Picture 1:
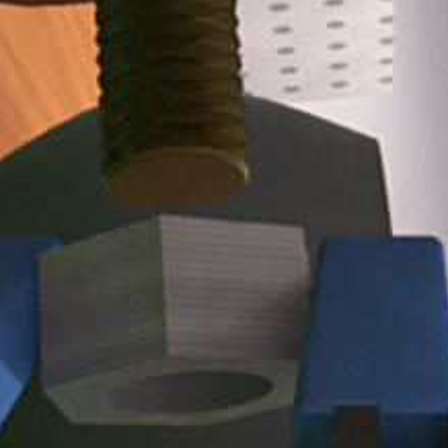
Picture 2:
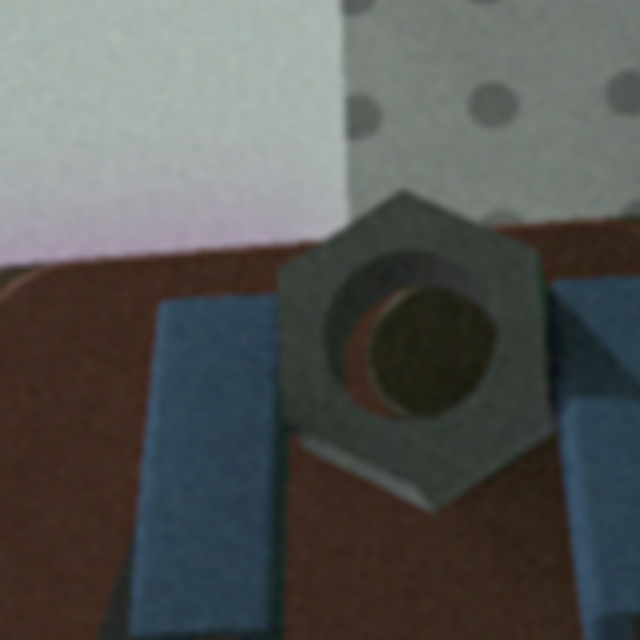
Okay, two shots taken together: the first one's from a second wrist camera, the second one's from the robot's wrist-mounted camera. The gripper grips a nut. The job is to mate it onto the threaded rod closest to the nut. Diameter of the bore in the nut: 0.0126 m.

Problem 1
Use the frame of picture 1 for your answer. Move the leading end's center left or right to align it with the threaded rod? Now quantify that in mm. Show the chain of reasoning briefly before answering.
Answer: Leading end at (180, 262), threaded rod at (177, 183)
Gap along the axis ≈ 7.6 mm
Pushed straight on, it lands at (174, 169)
Its miss has a component of 1.7 px left
Scale that way ≈ 12.84 px/mm
Offset = 1.7 / 12.84 = 0.1 mm
Answer: 0.1 mm right
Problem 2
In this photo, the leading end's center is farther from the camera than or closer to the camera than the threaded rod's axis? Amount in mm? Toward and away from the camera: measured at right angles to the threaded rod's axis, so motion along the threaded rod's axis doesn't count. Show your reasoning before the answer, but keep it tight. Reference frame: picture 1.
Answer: Picture 1: leading end at (180, 262), threaded rod at (177, 183)
Picture 2: leading end at (426, 366), threaded rod at (437, 351)
Let g be the gap along the axis, d the offset away from picture 1's camera, and s the offset to the right in picture 1
s ≈ -0.1 mm
In picture 1 it looks 6.0 mm out along the axis: 0.93 g + 0.37 d = 6.0
In picture 2 it looks -0.6 mm out along the axis: 0.26 g + 0.85 d + 0.46 s = -0.6
Solving: g = 7.6 mm, d = -3.0 mm
Answer: 3.0 mm closer
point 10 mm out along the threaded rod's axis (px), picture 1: (184, 303)
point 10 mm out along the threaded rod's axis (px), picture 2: (422, 321)
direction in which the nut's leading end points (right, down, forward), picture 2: [0.14, 0.40, 0.90]
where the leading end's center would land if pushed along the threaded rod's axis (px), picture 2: (437, 387)
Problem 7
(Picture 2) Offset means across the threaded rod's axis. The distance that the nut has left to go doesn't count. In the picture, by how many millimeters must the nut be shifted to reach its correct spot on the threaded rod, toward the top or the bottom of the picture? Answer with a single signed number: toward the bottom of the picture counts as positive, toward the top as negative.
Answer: -2.9 mm
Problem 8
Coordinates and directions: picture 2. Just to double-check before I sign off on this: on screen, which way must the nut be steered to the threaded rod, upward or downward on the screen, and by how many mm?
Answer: Upward, 2.9 mm
